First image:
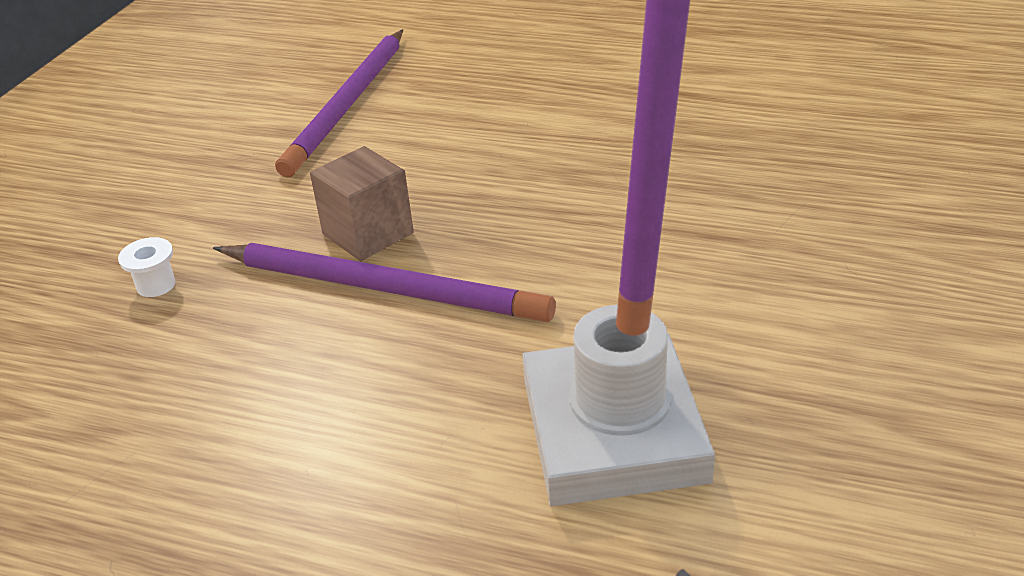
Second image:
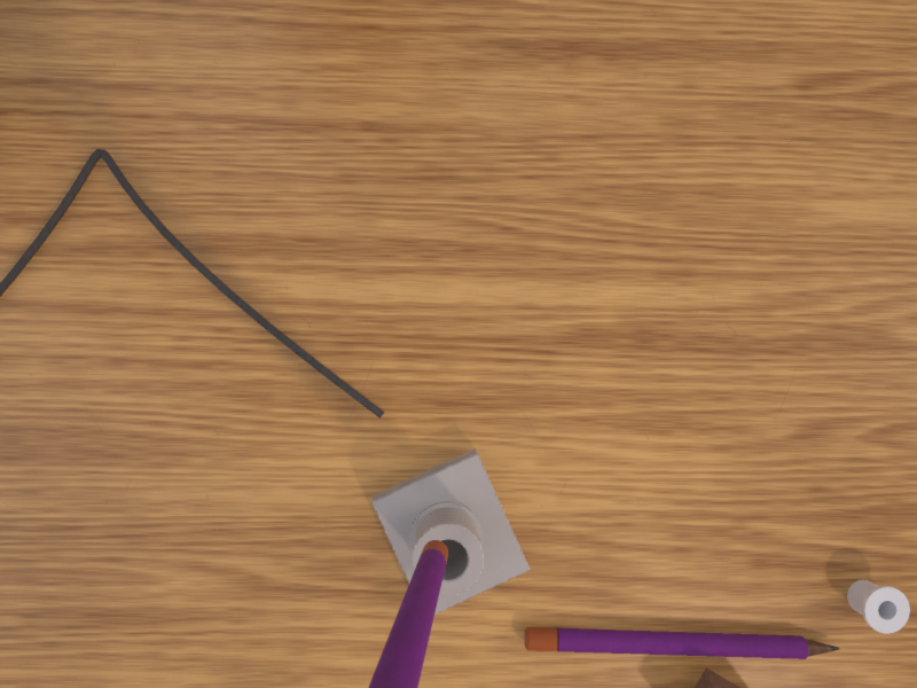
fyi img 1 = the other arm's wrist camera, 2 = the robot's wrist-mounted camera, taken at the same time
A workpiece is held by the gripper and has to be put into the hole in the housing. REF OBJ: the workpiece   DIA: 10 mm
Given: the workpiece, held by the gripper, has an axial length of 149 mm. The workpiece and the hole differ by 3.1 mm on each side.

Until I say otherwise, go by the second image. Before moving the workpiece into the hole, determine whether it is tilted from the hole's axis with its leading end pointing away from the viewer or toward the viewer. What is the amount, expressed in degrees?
4° away
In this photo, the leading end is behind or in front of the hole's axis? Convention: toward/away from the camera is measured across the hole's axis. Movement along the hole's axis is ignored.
in front
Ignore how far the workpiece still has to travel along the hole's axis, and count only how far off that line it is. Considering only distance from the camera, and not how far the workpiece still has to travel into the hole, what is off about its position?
It is too close to the camera
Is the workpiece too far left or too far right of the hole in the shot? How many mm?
Left, 4.8 mm
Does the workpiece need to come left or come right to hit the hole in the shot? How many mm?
Right, 4.8 mm
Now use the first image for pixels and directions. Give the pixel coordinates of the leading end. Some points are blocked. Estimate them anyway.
(632,325)
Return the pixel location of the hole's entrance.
(620,333)
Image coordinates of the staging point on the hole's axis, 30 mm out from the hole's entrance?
(620,256)
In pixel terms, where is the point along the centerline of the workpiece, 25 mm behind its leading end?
(639,264)
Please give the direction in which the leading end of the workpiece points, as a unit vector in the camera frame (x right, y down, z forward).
[0.00, 0.72, 0.69]
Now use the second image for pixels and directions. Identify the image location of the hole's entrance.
(447,560)
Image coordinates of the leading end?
(435,552)
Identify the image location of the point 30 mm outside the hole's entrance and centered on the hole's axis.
(449,589)
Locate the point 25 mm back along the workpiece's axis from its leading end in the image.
(429,571)
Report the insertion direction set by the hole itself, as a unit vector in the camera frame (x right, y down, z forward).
[-0.04, 0.00, 1.00]
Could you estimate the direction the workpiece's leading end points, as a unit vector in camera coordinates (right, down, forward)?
[0.04, 0.07, 1.00]
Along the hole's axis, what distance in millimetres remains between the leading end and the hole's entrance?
9.4 mm
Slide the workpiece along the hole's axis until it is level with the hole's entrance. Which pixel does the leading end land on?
(435,544)
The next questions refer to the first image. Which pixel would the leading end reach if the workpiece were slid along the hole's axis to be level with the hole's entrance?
(632,349)
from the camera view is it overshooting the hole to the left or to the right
to the right
